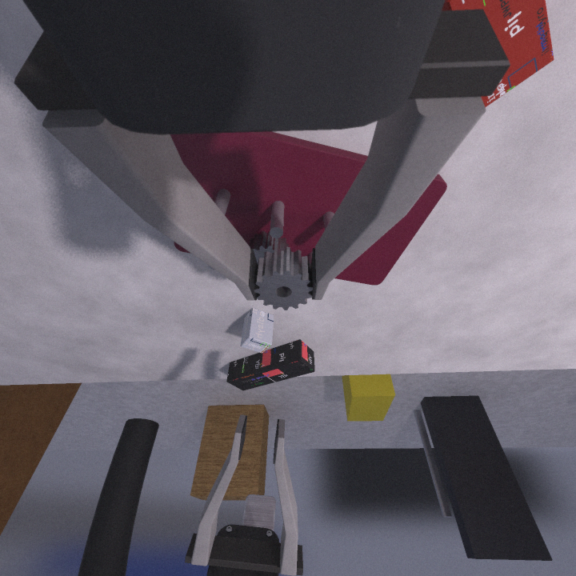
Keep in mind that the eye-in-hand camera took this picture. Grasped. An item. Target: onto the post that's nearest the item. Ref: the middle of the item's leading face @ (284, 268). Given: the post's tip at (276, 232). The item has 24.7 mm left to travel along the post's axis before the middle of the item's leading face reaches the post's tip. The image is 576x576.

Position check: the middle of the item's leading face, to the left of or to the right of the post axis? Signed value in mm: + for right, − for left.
5.8
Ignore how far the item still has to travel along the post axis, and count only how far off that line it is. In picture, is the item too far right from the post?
Yes
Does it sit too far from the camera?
Yes.
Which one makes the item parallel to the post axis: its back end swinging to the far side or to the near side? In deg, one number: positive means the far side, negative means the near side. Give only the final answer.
-0.2
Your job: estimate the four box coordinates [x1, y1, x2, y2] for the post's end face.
[269, 227, 283, 238]
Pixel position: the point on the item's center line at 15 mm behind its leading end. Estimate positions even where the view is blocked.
(283, 287)
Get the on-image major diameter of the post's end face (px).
13 px
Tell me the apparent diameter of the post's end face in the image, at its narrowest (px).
11 px
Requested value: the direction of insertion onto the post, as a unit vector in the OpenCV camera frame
[0.02, -0.74, 0.68]
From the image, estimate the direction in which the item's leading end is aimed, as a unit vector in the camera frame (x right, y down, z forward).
[0.01, -0.74, 0.67]
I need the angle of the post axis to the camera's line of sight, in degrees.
36.4°
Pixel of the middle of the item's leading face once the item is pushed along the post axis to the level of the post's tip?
(285, 240)
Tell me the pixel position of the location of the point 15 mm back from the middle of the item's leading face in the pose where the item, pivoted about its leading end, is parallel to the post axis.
(283, 287)
